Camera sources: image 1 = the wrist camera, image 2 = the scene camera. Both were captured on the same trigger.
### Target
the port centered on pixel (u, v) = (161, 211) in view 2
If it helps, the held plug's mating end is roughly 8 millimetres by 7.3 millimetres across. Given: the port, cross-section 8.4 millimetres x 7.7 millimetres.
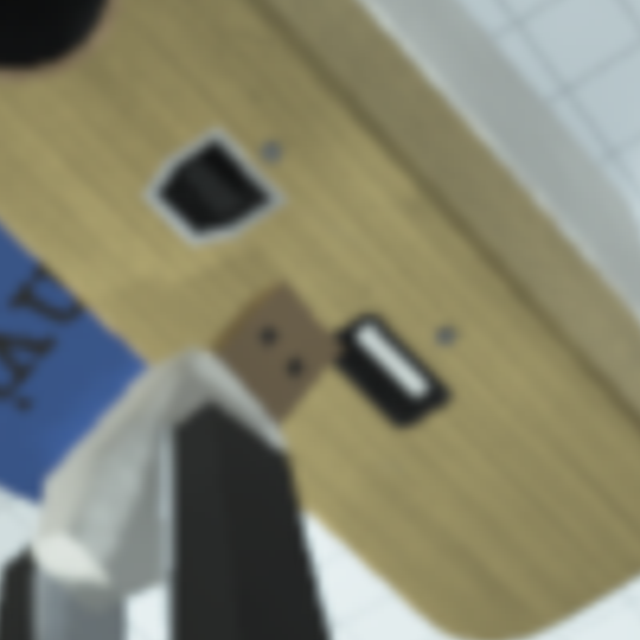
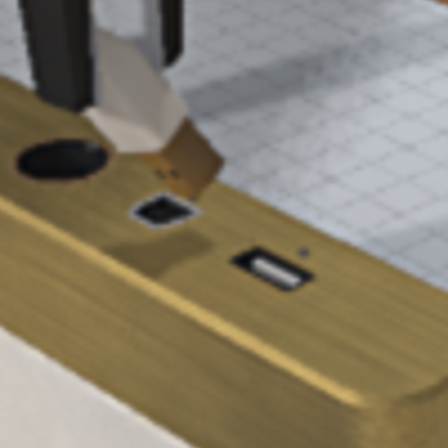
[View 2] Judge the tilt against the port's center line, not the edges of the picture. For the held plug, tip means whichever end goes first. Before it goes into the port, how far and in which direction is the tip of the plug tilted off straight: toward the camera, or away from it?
7° away from the camera
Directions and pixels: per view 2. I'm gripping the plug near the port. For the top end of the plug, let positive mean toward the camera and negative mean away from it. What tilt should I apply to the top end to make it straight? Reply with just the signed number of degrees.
-7
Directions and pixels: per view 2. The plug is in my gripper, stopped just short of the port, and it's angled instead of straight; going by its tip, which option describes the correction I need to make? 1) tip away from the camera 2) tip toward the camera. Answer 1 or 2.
2
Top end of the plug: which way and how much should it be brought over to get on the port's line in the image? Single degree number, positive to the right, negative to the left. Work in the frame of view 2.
33°
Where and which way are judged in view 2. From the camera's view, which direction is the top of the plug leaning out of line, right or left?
Left
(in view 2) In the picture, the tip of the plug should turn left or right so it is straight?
left
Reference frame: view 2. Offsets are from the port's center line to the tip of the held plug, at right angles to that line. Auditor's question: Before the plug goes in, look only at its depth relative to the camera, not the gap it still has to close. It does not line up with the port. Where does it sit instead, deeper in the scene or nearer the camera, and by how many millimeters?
Nearer the camera, 8 mm
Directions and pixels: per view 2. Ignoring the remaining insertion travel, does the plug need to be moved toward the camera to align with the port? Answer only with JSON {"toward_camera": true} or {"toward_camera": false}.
{"toward_camera": false}
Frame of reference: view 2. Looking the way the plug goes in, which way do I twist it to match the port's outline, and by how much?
Clockwise, 8°
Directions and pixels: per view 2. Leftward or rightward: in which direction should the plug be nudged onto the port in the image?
Leftward
